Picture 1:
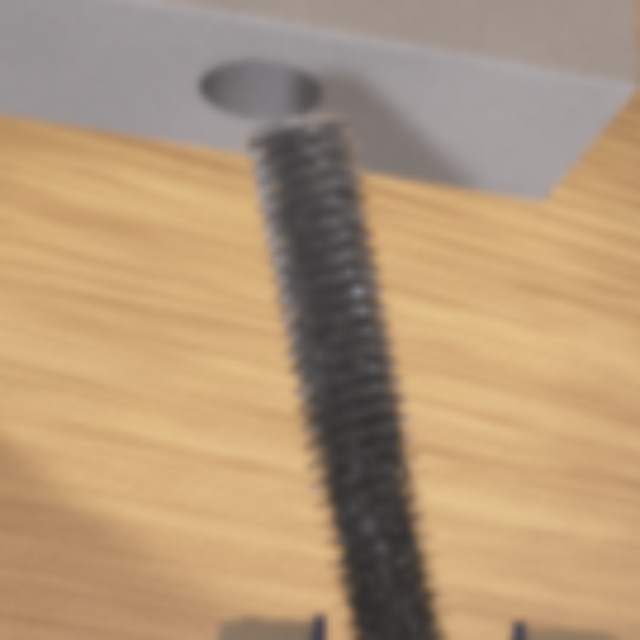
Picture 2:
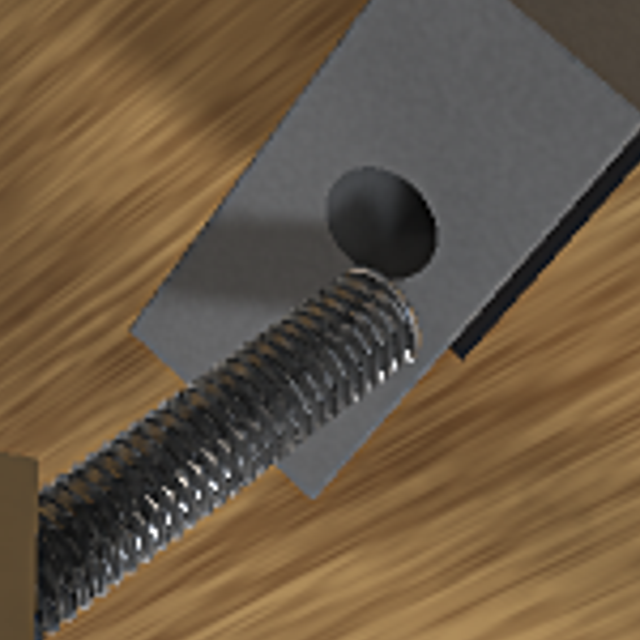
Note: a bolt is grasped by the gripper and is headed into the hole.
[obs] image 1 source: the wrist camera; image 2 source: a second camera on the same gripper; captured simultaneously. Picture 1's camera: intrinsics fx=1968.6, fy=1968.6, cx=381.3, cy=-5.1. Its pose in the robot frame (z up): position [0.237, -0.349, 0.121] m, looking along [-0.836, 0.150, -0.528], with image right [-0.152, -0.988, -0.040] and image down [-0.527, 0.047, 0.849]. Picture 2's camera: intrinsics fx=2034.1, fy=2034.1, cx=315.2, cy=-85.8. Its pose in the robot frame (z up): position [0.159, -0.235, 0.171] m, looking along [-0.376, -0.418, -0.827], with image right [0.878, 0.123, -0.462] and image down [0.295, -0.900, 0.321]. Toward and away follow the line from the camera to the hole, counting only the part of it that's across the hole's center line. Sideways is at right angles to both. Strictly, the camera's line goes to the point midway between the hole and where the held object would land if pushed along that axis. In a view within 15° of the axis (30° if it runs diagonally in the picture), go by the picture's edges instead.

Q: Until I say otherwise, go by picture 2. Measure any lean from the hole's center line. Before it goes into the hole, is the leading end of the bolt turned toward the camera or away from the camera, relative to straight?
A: toward
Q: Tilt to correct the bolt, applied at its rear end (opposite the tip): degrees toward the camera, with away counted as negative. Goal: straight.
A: 18°
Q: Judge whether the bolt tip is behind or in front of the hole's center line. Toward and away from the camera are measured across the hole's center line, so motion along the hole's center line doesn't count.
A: Behind
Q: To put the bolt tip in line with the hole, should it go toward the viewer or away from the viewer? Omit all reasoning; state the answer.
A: Toward
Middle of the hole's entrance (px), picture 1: (261, 91)
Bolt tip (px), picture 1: (297, 128)
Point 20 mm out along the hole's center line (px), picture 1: (240, 346)
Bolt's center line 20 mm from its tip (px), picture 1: (352, 410)
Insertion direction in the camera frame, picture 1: [0.04, -0.85, 0.53]
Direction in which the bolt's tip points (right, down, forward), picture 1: [-0.20, -0.94, 0.29]
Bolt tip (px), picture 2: (383, 312)
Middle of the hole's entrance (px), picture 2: (380, 223)
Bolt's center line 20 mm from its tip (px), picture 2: (176, 464)
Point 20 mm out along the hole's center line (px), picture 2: (249, 358)
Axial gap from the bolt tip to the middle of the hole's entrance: 5 mm
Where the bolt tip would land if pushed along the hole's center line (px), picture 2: (412, 279)
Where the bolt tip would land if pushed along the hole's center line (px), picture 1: (302, 67)
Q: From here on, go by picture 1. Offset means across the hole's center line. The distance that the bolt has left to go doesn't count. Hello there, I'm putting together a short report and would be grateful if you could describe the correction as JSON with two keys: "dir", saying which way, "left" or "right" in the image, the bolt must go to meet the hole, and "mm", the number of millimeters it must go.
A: {"dir": "left", "mm": 3}
